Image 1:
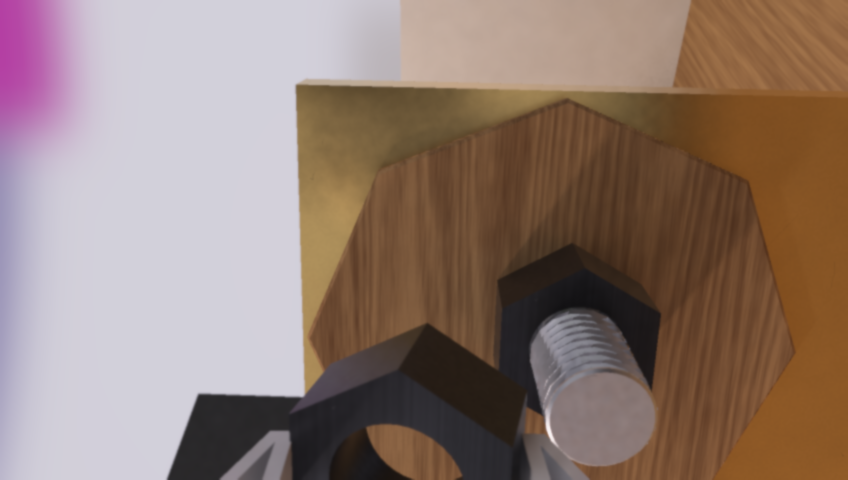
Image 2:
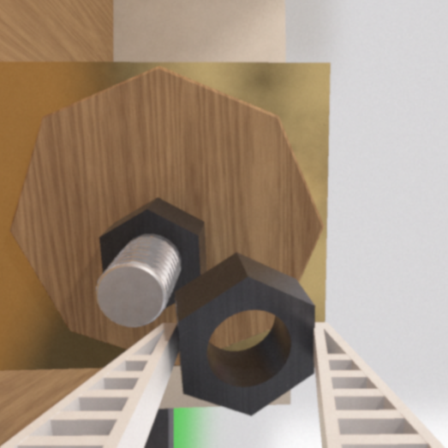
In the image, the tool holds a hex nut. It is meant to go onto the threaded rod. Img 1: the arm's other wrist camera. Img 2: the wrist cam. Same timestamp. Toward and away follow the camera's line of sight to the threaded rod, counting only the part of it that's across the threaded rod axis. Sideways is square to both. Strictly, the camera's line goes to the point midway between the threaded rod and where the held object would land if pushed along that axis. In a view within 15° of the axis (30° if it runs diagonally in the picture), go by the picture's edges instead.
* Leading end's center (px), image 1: (425, 427)
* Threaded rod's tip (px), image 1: (602, 419)
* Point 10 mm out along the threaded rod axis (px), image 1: (611, 446)
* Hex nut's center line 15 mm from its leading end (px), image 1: (404, 470)
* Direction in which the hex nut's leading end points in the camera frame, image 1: [0.24, -0.28, 0.93]
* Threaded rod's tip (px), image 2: (130, 296)
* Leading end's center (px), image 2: (238, 316)
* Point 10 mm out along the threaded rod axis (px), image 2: (122, 309)
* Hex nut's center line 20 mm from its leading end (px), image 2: (249, 348)
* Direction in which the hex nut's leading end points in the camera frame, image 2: [-0.26, -0.27, 0.93]
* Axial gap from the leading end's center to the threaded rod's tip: 10.5 mm
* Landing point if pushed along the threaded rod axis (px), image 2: (239, 302)
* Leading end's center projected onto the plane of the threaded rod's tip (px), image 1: (426, 400)
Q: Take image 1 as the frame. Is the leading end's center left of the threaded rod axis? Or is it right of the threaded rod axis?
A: Left
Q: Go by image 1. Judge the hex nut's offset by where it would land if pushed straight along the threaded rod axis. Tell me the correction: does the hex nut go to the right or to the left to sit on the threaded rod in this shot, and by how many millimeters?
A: To the right, 35.2 millimeters
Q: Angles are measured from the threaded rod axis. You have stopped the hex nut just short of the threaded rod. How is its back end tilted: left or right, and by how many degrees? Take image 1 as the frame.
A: Left, 12°
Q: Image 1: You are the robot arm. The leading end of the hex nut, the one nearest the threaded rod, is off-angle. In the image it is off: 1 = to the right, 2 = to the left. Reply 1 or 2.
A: 1
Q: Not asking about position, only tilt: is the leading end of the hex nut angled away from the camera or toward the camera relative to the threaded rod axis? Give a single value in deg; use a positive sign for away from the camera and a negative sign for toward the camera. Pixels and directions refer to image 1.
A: +3
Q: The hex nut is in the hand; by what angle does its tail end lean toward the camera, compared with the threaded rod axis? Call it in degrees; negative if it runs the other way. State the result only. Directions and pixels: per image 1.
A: +3
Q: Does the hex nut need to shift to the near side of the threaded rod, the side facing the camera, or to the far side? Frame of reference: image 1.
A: far
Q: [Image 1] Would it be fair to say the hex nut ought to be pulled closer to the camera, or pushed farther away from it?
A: pushed
